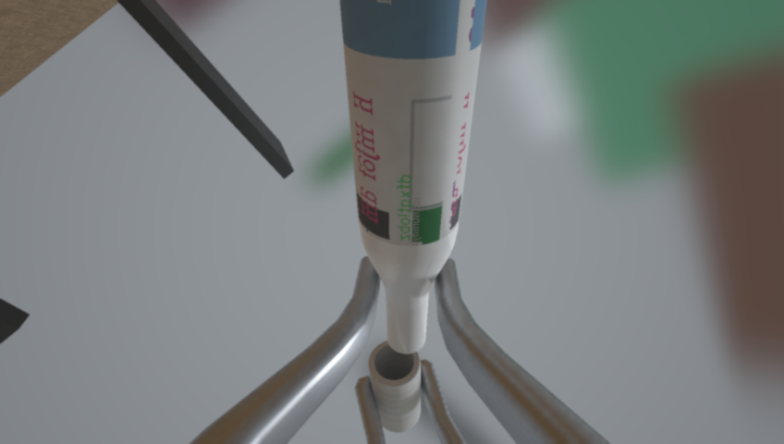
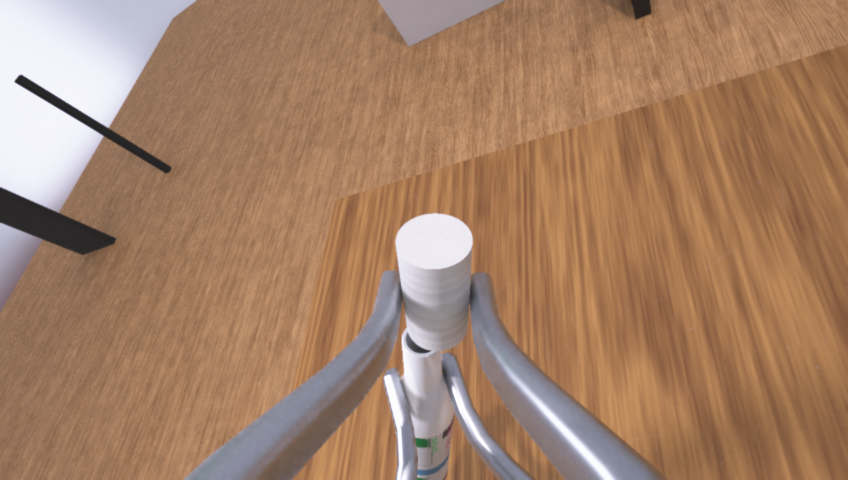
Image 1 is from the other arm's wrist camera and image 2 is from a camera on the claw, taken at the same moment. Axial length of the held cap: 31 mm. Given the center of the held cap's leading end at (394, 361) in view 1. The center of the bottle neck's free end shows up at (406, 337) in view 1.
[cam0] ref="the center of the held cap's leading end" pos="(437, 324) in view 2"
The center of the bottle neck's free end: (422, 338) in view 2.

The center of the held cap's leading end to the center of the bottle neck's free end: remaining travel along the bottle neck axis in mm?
9 mm
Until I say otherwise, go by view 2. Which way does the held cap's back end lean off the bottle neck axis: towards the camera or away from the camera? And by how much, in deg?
0 deg
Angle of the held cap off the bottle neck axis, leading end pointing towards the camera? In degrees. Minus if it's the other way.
0
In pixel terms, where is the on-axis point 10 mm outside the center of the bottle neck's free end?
(421, 318)
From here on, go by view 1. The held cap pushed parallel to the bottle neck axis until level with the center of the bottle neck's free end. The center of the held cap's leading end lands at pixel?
(394, 344)
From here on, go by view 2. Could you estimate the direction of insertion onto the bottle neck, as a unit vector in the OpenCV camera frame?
[0.00, 0.68, 0.73]
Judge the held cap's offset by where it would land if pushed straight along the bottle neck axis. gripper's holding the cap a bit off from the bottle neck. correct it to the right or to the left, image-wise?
to the left
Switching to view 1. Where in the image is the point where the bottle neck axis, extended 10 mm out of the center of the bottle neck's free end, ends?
(405, 356)
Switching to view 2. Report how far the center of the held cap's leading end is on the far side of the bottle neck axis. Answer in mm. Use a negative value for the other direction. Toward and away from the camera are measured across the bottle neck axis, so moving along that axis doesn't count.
-1
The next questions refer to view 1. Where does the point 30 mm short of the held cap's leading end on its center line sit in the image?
(398, 407)
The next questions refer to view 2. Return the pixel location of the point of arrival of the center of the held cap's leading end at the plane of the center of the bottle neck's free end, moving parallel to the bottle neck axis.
(436, 342)
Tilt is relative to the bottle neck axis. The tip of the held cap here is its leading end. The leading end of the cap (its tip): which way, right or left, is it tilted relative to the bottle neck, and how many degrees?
Right, 2°
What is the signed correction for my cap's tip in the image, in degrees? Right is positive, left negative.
-2°
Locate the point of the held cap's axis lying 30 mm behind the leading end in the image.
(434, 244)
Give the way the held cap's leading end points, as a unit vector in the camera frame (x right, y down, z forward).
[0.04, 0.68, 0.73]
